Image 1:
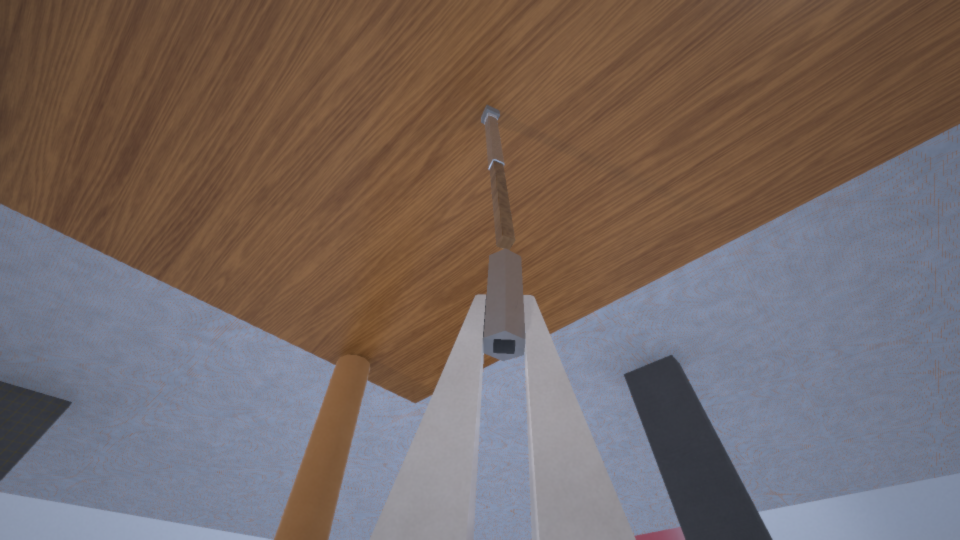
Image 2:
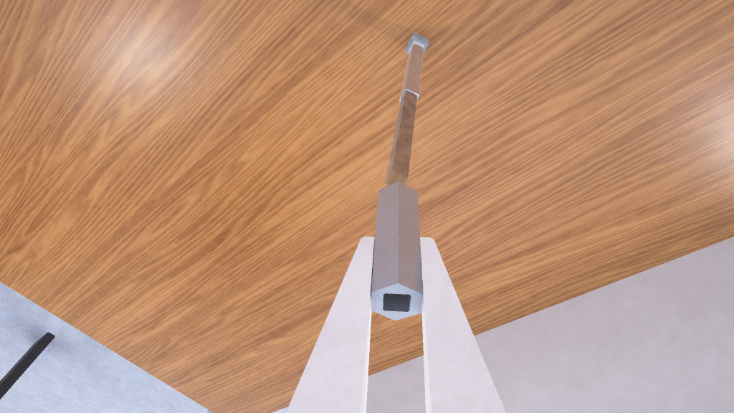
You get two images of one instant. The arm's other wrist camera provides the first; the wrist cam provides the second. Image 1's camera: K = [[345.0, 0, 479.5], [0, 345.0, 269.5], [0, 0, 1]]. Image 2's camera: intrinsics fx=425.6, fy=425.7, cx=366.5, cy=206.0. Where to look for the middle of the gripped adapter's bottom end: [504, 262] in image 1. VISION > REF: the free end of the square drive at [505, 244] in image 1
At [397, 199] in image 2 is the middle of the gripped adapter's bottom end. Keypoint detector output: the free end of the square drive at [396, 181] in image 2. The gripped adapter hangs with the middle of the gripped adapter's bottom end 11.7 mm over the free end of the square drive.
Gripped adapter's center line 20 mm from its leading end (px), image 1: [504, 296]
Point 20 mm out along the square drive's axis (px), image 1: [509, 275]
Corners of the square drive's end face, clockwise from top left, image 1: [503, 237], [514, 241], [508, 250], [497, 246]
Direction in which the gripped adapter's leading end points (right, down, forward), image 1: [0.06, -0.62, 0.78]
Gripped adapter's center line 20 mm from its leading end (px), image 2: [397, 241]
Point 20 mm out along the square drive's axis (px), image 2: [391, 215]
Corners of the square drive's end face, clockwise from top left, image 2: [392, 172], [406, 178], [399, 189], [386, 183]
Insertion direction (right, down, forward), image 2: [0.14, -0.58, 0.80]
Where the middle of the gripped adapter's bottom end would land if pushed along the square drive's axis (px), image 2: [400, 180]
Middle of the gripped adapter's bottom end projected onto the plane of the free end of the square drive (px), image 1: [502, 245]
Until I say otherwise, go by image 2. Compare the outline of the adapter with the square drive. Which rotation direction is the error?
Counterclockwise
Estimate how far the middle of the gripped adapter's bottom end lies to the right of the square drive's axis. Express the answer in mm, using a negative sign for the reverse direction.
1
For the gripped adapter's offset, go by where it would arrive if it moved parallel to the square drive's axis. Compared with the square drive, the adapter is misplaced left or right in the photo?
Right
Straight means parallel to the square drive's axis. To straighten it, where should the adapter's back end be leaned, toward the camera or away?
It should be leaned toward the camera.
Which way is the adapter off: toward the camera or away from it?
Toward the camera, 1 mm.
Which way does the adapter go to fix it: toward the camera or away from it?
Away from the camera, 1 mm.
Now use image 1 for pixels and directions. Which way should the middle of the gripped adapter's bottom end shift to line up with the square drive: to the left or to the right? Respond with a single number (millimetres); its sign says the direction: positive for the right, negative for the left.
1
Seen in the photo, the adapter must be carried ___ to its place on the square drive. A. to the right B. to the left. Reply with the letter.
A
